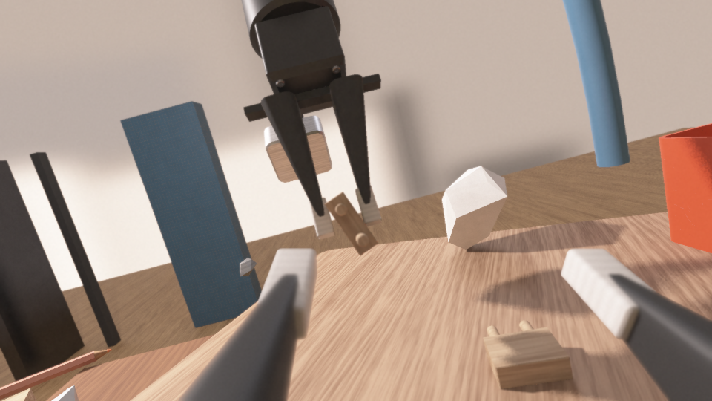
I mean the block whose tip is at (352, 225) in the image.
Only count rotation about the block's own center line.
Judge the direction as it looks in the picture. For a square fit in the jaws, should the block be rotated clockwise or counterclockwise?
Clockwise

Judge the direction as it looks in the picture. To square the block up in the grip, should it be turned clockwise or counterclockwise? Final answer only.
Clockwise

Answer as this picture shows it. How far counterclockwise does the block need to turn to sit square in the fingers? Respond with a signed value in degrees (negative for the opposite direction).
-19
